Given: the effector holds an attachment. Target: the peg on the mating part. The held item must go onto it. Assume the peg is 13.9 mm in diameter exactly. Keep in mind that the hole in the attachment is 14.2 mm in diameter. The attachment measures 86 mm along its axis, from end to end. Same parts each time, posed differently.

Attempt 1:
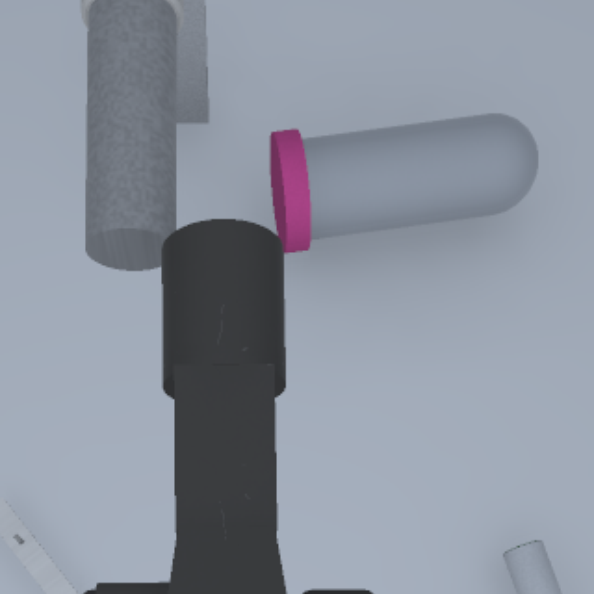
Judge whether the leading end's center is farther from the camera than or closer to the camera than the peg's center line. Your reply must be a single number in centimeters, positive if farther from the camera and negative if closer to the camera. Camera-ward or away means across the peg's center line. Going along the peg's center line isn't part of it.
-0.18
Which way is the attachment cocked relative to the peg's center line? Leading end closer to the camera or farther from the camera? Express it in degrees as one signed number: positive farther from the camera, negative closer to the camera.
+1
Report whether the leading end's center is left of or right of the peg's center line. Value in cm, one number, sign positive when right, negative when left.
+1.40

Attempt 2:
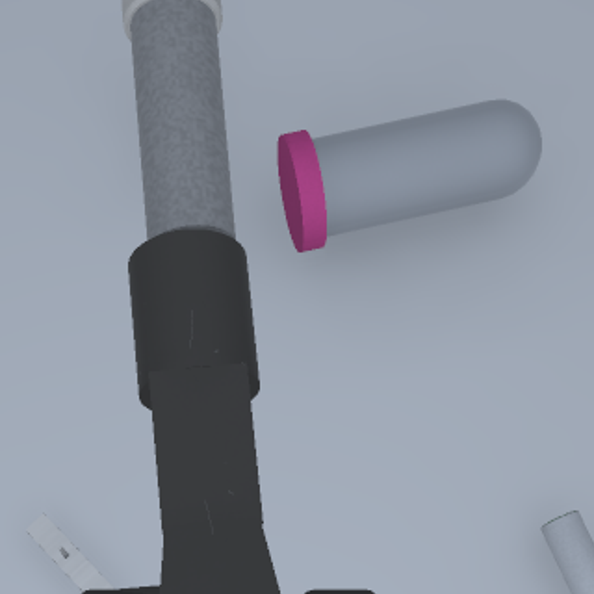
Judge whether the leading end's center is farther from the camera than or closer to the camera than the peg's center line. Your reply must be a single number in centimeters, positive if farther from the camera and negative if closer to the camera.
-0.15
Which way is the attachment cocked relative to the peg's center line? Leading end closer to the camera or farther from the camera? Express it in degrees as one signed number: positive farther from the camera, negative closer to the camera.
+3
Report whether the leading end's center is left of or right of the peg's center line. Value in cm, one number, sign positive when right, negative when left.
-0.09

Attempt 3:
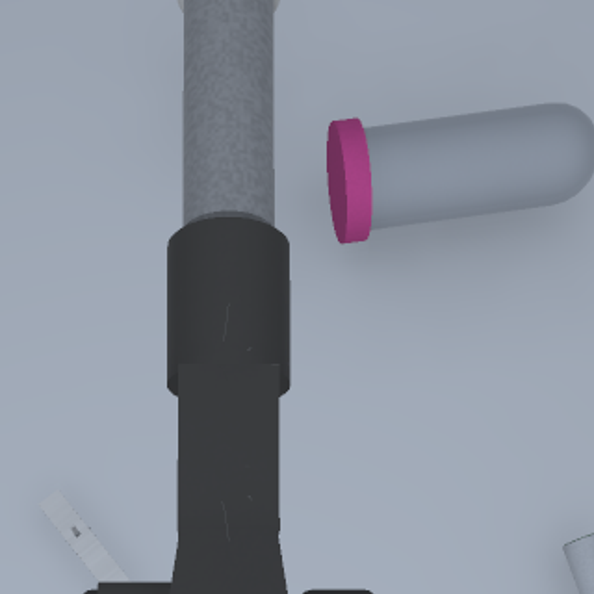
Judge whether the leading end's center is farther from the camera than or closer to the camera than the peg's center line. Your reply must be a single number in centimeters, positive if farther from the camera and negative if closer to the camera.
0.00
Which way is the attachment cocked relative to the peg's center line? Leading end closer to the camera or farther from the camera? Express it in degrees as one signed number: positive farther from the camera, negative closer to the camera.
0
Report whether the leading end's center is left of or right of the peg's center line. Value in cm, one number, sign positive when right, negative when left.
0.00

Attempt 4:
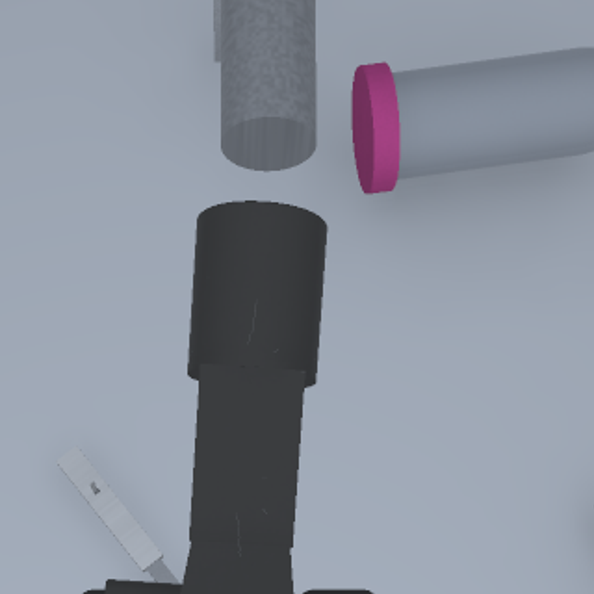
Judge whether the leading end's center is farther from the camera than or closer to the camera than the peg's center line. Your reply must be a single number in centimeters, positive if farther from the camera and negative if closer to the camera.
-0.23
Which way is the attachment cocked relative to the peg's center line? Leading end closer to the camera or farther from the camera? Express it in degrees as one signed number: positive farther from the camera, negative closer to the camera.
-10
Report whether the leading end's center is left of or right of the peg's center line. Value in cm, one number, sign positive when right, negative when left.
-0.09
